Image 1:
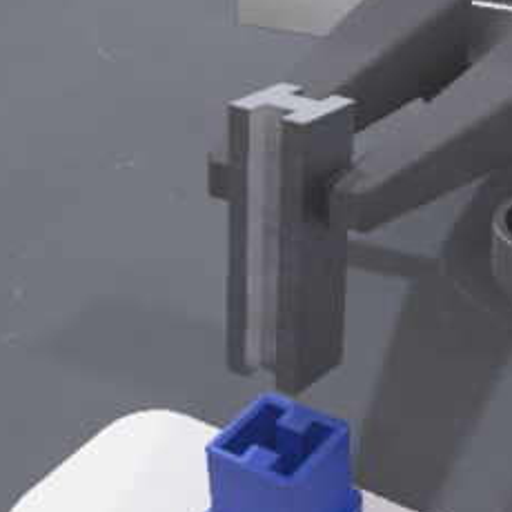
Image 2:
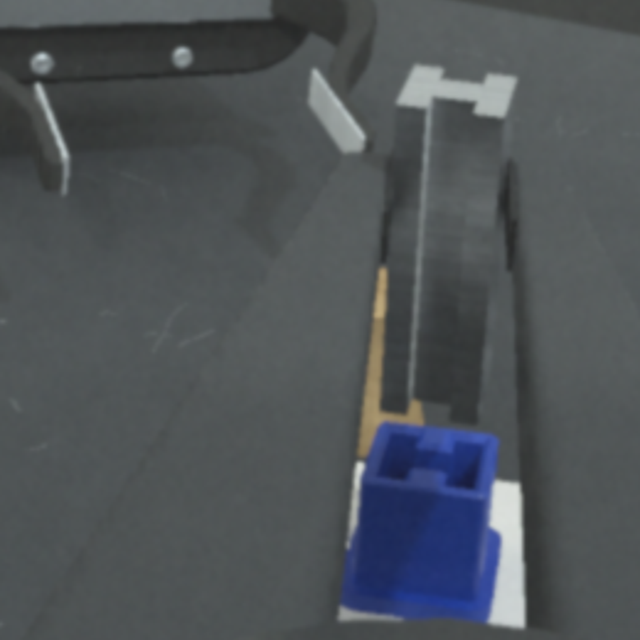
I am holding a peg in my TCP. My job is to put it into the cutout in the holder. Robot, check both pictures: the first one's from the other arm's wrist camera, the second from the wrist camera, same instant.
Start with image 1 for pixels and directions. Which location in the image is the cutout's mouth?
(277, 434)
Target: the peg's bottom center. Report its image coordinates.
(285, 365)
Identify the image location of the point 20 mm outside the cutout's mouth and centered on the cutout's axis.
(271, 333)
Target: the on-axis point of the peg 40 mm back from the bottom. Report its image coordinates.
(291, 127)
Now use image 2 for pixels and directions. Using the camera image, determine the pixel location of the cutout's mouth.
(431, 456)
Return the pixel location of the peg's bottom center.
(436, 391)
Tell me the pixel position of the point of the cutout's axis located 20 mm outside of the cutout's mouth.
(442, 323)
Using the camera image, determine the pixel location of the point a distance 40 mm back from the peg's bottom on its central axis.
(456, 119)
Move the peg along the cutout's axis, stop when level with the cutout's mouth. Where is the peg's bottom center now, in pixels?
(429, 468)
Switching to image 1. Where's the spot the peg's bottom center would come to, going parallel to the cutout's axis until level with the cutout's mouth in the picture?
(288, 422)
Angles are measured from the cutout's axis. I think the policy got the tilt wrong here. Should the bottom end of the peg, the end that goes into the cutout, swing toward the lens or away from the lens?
away
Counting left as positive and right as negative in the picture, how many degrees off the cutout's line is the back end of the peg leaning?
-4°
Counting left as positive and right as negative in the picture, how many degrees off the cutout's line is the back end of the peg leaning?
-4°
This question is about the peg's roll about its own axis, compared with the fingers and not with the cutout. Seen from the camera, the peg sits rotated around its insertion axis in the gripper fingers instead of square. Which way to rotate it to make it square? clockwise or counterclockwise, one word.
counterclockwise
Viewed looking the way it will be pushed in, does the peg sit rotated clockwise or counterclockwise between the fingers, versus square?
clockwise
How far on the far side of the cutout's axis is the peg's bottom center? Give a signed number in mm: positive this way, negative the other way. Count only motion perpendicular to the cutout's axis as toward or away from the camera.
3
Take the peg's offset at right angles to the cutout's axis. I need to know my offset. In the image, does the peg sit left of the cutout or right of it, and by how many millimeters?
Right of it, 2 mm
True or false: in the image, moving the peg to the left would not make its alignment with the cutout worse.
True
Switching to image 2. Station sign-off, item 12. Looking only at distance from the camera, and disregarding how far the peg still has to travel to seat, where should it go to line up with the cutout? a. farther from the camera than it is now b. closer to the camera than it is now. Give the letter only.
a
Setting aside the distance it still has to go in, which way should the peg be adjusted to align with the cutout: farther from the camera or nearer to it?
Farther
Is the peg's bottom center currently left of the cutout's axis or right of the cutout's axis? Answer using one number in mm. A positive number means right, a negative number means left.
0
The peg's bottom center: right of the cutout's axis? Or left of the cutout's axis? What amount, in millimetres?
0 mm
